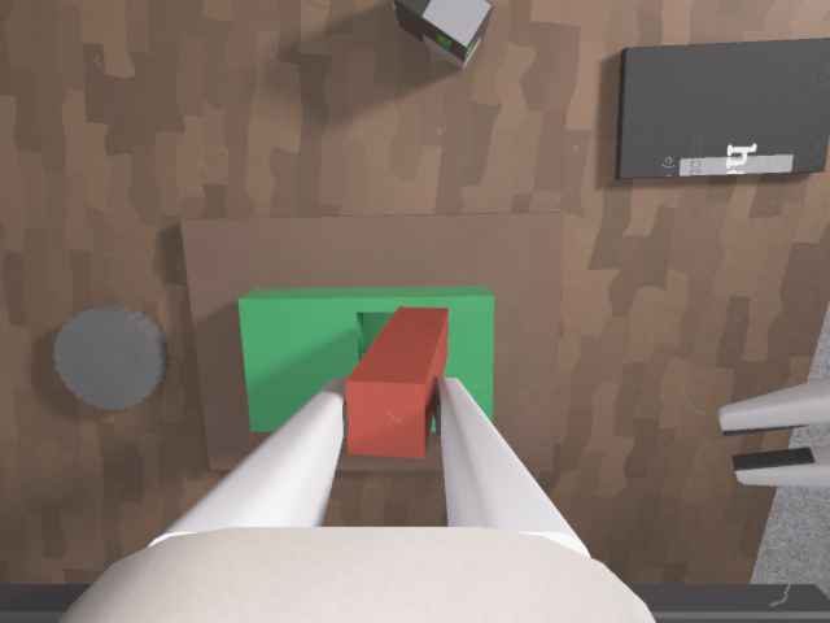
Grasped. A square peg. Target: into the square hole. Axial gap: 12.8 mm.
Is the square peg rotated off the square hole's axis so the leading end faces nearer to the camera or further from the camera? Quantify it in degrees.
nearer, 1°

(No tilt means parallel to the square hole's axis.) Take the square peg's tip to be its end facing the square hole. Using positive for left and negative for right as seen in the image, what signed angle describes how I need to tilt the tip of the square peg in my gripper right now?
4°

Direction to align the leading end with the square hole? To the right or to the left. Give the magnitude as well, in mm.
left, 17 mm

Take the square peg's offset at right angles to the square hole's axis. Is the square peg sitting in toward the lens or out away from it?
in
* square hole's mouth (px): [383, 337]
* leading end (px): [423, 331]
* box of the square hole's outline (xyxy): [356, 311, 409, 361]
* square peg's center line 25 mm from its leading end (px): [416, 348]
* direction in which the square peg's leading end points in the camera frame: [0.13, -0.24, 0.96]
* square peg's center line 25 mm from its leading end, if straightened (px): [421, 347]
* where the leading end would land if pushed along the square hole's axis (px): [424, 324]
